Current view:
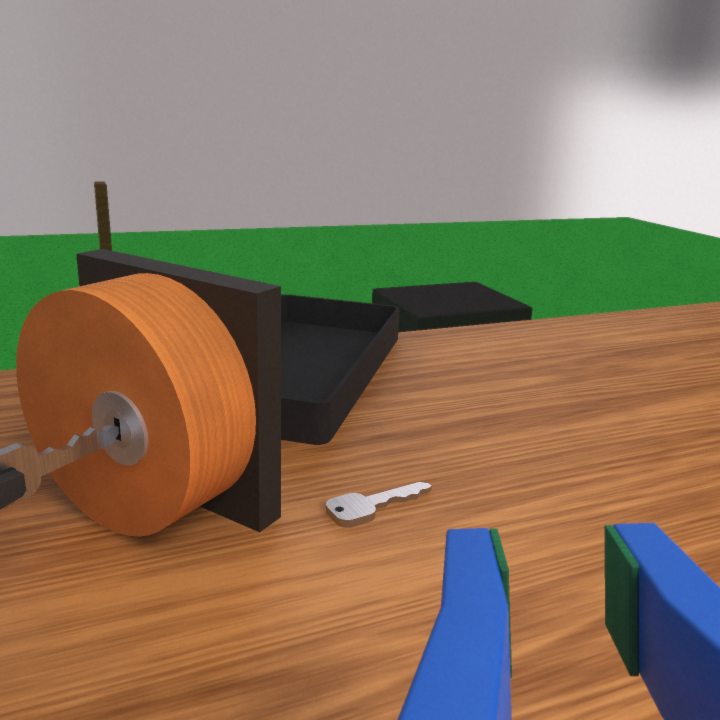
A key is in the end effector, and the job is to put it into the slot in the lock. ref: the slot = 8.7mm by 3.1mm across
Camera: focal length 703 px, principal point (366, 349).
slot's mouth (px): (117, 429)
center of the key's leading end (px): (116, 429)
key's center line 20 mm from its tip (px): (67, 450)
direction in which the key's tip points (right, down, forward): [0.53, -0.27, 0.80]
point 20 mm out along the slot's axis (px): (68, 450)
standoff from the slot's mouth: 0 mm
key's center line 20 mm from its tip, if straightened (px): (67, 450)
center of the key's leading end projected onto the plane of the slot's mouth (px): (116, 428)
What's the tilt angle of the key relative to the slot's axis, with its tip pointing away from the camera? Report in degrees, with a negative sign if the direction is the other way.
0
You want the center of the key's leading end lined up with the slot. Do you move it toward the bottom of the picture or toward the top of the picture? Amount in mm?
0 mm
